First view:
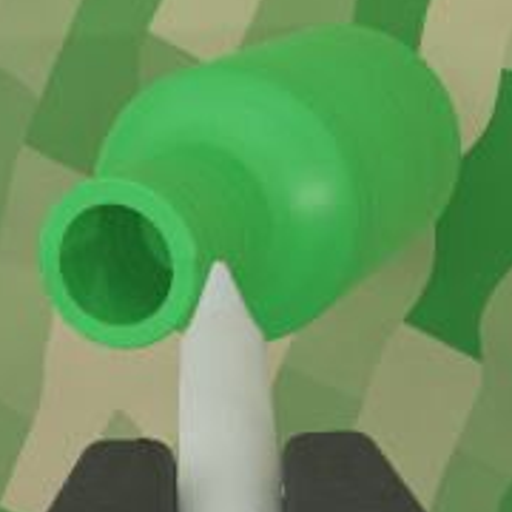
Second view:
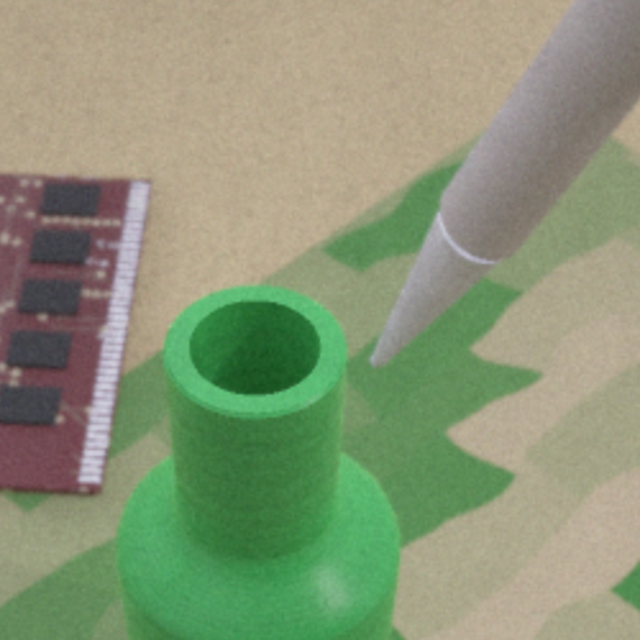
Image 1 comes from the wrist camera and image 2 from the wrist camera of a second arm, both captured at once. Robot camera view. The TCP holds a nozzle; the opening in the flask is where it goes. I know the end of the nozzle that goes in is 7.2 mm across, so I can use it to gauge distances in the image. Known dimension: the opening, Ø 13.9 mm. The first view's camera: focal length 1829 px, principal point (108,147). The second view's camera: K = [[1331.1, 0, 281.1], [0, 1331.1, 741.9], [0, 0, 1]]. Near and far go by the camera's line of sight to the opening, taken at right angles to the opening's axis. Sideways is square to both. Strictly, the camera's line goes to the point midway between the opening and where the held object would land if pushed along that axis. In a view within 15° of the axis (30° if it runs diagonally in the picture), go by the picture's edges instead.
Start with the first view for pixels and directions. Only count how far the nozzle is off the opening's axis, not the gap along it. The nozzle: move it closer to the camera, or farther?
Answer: Farther
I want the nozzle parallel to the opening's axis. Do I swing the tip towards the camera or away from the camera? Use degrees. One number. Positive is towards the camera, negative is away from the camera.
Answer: 16.5
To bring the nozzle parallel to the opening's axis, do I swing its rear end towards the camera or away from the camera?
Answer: Away
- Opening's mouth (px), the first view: (115,265)
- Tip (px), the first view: (219,267)
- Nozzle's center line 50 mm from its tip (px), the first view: (228,471)
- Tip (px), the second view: (376,361)
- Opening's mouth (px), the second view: (255,346)
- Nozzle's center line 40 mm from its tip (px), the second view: (580,88)
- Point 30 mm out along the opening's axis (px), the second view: (251,83)
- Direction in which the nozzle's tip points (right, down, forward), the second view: [-0.32, 0.25, 0.91]
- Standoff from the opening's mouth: 1.8 mm
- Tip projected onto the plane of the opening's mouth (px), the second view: (375,374)
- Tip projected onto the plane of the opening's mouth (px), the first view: (225,263)
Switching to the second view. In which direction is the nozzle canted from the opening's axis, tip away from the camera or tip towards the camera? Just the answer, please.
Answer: Away
